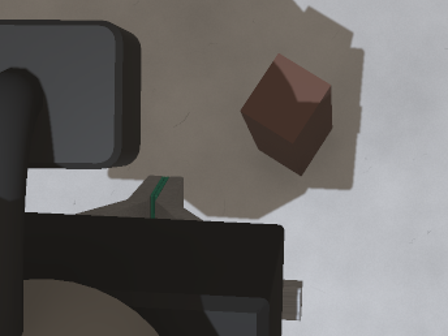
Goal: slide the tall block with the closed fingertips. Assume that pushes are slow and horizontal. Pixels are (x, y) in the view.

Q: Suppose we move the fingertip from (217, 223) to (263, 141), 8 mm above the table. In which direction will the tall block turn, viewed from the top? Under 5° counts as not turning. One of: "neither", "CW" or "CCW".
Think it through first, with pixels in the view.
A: In the view, it goes mostly up.
The center of mass is at (291, 120). Projected to the push's height, it's at (294, 136).
The push's line passes left of the center of mass.
Pushing up, left of the center of mass, turns it clockwise.
Answer: CW
